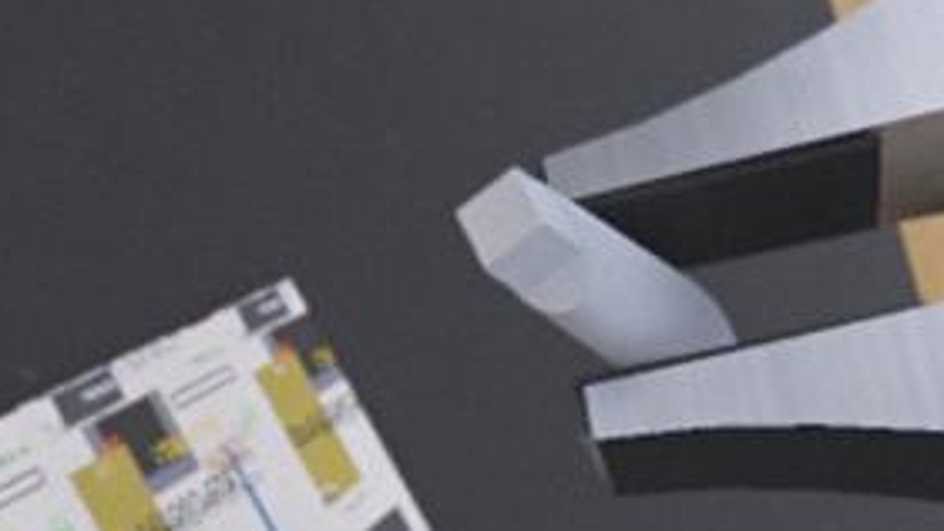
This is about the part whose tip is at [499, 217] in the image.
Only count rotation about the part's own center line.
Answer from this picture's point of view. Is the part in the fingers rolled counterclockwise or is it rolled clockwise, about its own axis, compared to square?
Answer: counterclockwise

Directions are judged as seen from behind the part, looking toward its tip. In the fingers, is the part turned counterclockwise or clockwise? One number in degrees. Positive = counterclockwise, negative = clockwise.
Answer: -17
